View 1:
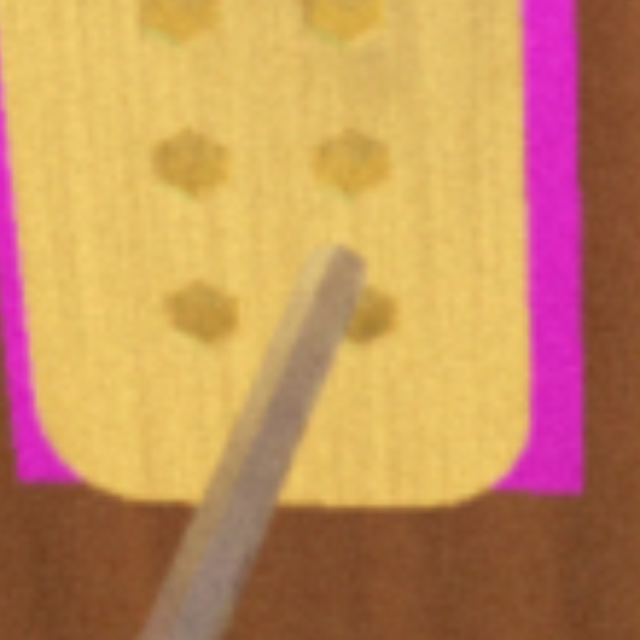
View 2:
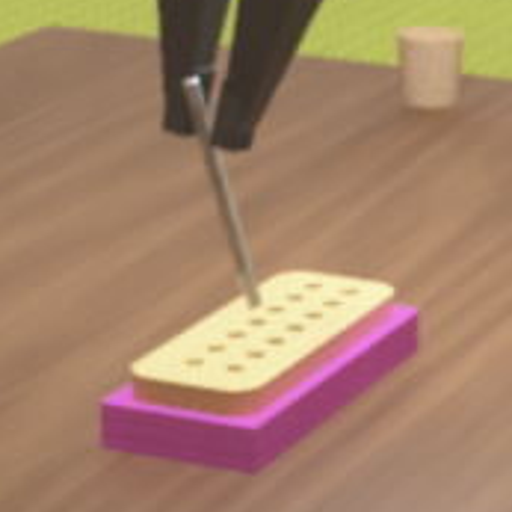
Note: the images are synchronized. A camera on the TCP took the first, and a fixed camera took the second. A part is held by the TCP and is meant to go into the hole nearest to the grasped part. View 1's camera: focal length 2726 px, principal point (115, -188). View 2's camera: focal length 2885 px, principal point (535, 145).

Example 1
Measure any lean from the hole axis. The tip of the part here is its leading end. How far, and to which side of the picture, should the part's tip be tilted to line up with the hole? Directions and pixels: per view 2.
15.6° to the left

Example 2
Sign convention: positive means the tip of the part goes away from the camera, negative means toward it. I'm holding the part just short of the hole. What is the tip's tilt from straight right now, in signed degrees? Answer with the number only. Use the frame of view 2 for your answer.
3.7
